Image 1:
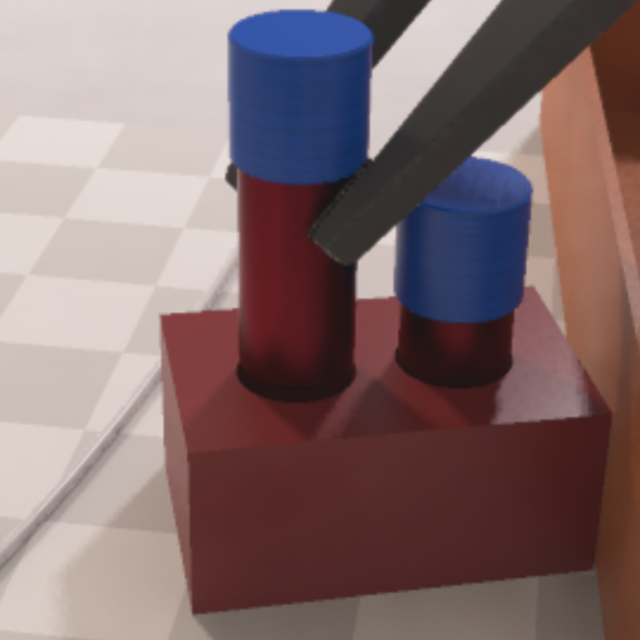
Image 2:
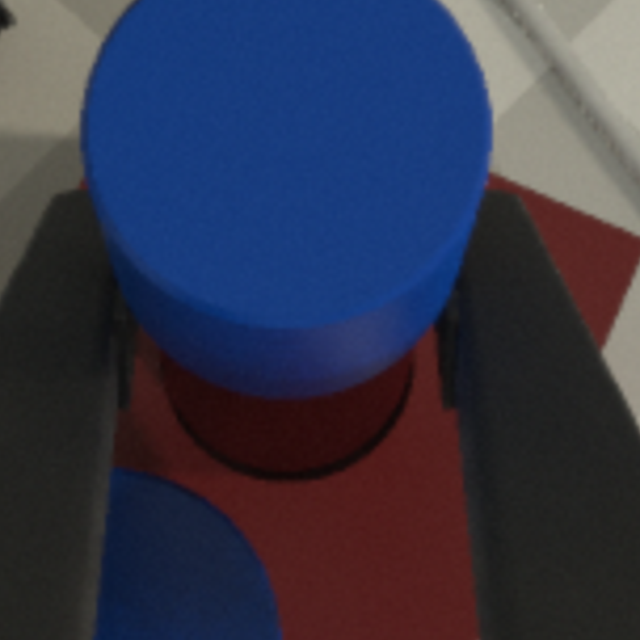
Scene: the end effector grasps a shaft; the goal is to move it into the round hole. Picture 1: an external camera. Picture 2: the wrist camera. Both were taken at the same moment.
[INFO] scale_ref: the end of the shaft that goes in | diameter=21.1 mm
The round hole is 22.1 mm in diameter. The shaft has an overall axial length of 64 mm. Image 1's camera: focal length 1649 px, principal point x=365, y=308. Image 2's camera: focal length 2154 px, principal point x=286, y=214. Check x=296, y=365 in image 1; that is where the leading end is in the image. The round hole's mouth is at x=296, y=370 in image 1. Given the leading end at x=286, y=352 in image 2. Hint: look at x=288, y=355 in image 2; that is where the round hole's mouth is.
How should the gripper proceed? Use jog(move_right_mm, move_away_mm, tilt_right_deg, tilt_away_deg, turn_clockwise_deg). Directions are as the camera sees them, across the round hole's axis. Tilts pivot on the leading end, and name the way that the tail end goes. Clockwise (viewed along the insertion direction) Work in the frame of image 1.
jog(-0.1, 0.1, 0, 0, 0)
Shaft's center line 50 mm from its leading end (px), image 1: x=299, y=110
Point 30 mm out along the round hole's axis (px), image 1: x=297, y=223
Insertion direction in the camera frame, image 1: [-0.03, 0.87, 0.49]
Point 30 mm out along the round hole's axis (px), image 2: x=288, y=271
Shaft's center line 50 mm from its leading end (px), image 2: x=286, y=190
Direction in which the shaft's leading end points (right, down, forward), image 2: [0.00, 0.27, 0.96]
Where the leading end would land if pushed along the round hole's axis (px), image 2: x=286, y=355
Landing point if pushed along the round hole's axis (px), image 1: x=296, y=370
